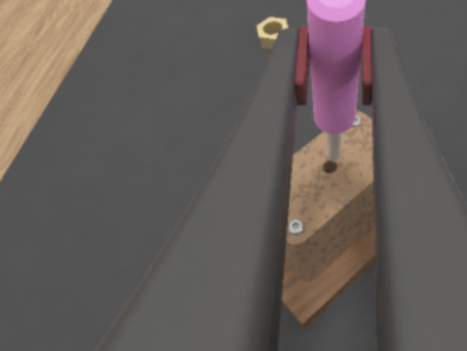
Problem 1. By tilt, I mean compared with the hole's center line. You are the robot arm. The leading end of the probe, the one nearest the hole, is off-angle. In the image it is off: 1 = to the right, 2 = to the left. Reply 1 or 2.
2

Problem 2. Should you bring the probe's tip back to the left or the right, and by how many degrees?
The right, 3.9°

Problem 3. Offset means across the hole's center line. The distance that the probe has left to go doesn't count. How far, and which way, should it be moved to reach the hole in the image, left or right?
2 mm left

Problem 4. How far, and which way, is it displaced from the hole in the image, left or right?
2 mm right

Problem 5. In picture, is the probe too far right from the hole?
Yes

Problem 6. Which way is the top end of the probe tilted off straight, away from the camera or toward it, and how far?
Toward the camera, 13.8 degrees

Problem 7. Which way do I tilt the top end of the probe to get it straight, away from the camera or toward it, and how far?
Away from the camera, 13.8 degrees

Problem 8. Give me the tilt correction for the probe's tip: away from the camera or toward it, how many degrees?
Toward the camera, 13.8°
